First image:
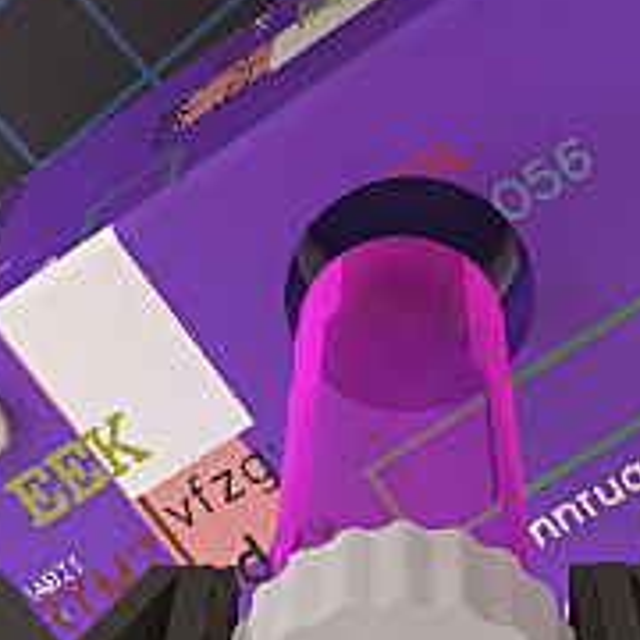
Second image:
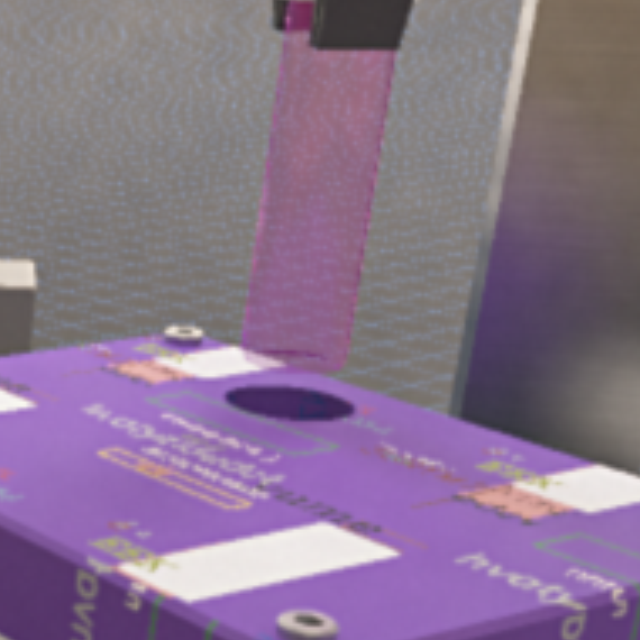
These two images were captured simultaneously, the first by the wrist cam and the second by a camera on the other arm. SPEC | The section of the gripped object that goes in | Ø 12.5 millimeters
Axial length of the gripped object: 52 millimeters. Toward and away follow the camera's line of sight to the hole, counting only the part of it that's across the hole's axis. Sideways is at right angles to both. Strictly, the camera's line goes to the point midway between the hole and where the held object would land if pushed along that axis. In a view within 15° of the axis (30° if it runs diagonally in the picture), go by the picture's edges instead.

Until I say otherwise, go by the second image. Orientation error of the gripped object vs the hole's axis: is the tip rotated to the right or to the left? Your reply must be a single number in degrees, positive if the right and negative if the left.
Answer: 0
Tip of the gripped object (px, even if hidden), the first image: (400, 330)
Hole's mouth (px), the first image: (409, 297)
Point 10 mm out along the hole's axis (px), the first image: (410, 354)
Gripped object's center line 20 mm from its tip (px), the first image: (401, 461)
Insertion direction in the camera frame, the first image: [0.06, -0.44, 0.90]
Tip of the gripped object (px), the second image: (292, 361)
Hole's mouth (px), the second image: (289, 402)
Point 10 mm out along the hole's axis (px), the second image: (300, 325)
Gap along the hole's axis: 5.2 mm
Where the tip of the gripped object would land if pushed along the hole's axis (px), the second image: (286, 401)
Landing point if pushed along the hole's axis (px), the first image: (400, 301)
